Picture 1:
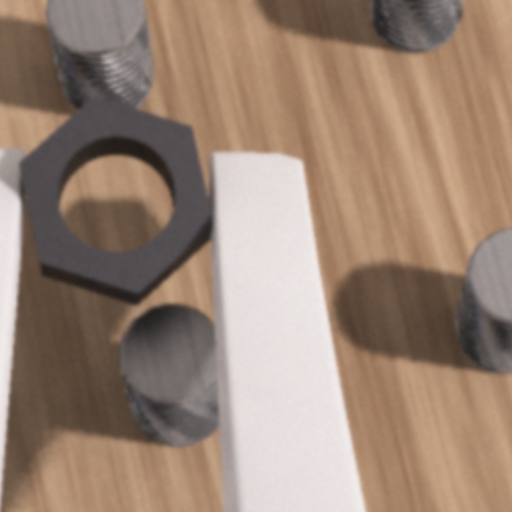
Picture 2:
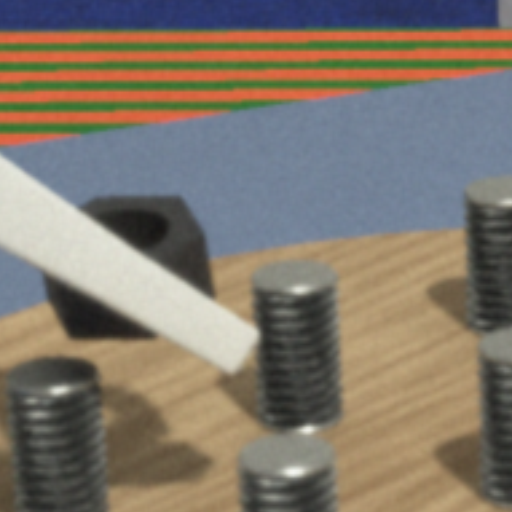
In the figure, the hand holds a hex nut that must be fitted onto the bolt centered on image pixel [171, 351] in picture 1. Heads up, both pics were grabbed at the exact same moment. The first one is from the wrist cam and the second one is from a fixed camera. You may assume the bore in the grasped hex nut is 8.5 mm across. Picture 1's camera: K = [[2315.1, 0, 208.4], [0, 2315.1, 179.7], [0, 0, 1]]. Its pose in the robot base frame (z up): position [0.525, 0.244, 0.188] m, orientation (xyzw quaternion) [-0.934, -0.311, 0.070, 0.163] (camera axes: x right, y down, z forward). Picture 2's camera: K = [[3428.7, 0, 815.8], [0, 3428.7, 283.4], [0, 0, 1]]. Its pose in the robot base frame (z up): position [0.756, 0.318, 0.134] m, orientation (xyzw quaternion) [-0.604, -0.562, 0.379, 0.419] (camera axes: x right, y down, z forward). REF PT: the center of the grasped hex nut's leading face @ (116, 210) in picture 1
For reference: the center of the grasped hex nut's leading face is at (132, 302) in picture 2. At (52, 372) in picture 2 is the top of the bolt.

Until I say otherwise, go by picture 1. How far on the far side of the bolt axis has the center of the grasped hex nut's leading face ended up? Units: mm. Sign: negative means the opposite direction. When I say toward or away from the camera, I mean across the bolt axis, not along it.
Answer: 10.8

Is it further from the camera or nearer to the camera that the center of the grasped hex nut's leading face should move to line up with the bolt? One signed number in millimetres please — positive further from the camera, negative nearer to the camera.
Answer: -10.8

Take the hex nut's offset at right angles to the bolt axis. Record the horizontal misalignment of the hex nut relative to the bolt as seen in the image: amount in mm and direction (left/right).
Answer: 2.2 mm left

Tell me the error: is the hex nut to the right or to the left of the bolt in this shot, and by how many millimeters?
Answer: To the left, 2.2 millimeters

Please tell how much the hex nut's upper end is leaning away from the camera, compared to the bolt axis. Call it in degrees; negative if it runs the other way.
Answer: -10

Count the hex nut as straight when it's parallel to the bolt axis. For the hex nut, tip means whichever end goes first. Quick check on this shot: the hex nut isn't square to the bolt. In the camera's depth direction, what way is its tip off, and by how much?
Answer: Away from the camera, 10°

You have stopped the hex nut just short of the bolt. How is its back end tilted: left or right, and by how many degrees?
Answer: Right, 2°

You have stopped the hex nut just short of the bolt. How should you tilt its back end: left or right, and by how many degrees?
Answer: Left, 2°
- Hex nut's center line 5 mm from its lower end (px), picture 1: (116, 198)
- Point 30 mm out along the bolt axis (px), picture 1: (150, 216)
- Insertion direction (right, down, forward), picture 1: [0.03, 0.35, 0.94]
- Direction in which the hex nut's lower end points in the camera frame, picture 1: [-0.04, 0.19, 0.98]
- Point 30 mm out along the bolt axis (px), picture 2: (26, 24)
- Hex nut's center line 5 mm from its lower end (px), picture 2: (122, 251)
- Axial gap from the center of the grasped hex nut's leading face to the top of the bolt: 2.4 mm
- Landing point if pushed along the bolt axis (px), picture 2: (133, 328)
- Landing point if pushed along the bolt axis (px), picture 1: (118, 221)

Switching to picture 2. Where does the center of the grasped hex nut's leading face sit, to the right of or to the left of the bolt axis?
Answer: Right

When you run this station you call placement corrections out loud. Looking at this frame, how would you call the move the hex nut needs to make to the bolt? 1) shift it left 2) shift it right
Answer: 1
